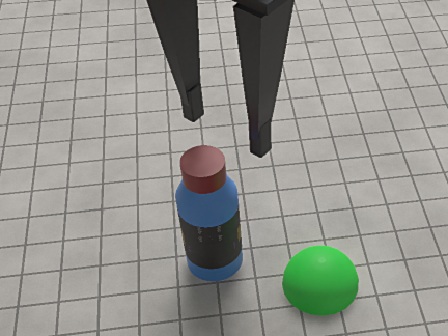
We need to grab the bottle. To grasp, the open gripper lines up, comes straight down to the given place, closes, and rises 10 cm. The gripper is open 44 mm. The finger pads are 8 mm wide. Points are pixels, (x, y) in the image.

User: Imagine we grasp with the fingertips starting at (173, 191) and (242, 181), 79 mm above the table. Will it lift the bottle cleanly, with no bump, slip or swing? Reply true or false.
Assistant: true
